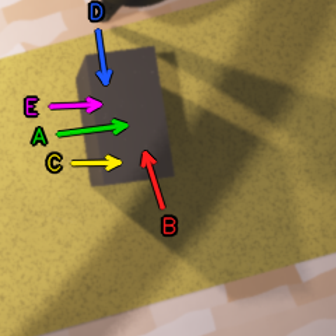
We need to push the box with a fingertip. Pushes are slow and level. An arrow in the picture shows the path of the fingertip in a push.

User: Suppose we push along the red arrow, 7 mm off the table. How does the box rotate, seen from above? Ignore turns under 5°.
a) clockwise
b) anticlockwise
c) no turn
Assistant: b
